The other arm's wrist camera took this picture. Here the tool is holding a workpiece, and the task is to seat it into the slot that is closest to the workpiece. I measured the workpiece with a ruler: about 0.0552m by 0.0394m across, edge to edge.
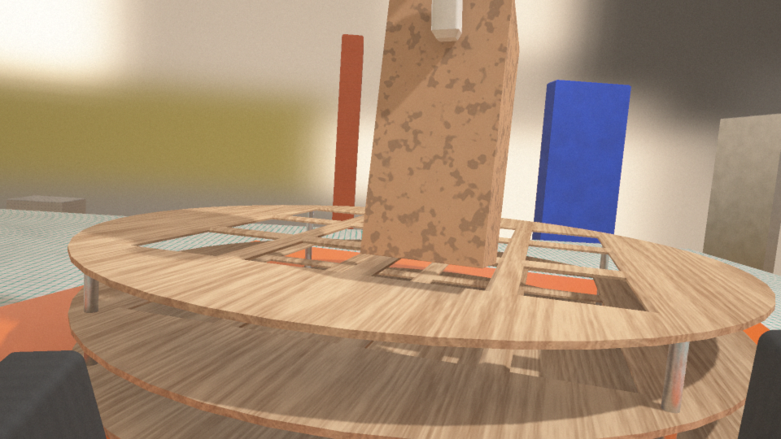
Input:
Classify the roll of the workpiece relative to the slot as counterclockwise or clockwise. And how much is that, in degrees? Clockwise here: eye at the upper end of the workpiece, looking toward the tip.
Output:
0°

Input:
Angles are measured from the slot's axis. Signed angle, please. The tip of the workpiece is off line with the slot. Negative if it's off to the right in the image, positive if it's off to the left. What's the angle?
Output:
2°

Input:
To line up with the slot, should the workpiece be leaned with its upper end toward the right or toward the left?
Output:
Its upper end should be leaned toward the left.

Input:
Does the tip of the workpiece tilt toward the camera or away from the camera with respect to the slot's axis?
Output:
Toward

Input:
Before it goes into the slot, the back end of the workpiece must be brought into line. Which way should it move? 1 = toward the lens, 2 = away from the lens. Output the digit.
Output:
1

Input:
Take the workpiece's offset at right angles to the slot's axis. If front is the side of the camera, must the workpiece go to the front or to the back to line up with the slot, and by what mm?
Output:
To the back, 13.0 mm.

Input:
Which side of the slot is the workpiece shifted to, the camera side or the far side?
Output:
The camera side, 13.0 mm.

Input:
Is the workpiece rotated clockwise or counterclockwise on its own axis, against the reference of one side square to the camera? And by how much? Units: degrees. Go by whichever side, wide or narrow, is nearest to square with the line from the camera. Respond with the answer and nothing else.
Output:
Clockwise, 10°
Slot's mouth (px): (440,266)
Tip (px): (435,259)
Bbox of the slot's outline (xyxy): [368, 250, 498, 289]
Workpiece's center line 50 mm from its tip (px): (450,122)
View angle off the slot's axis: 79°
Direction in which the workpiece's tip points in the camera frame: [-0.11, 0.99, -0.02]
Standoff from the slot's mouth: 5.3 mm
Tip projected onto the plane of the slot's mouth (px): (434,273)
